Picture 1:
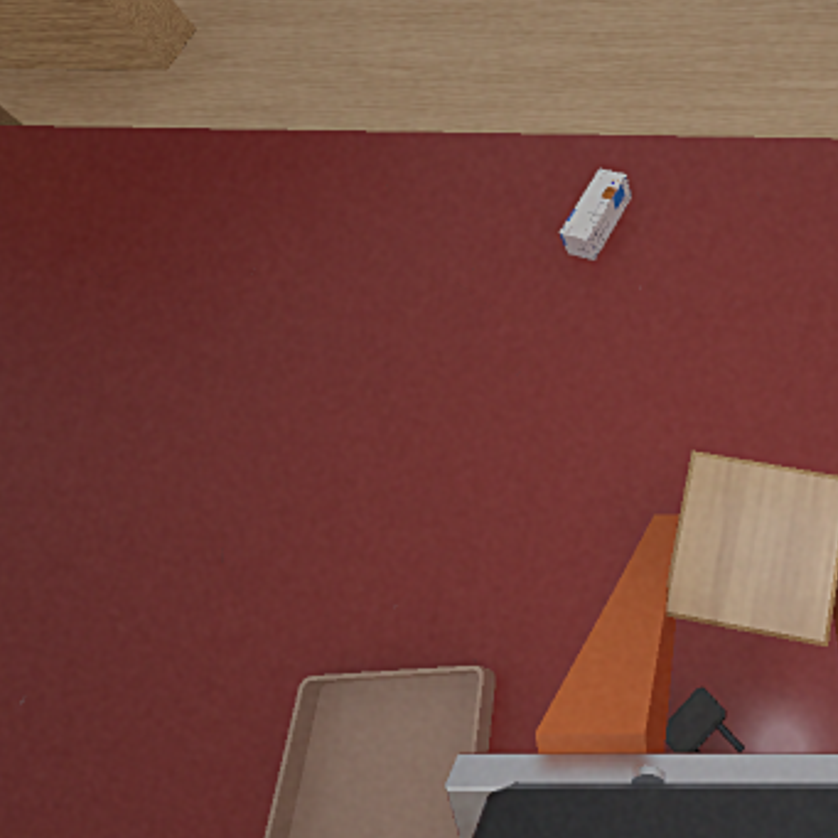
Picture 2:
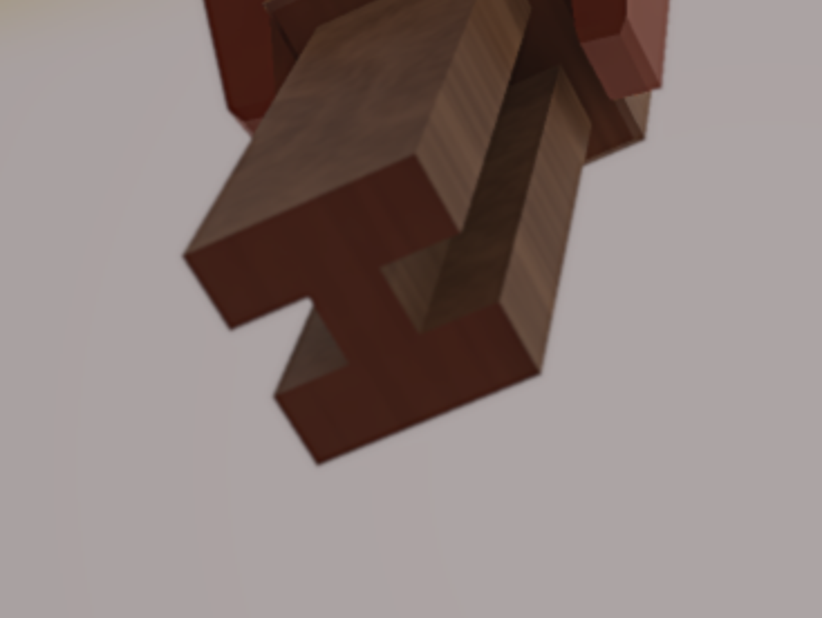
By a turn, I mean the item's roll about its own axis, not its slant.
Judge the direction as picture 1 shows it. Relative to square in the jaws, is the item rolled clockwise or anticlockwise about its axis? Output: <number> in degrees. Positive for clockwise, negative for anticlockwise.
10.1
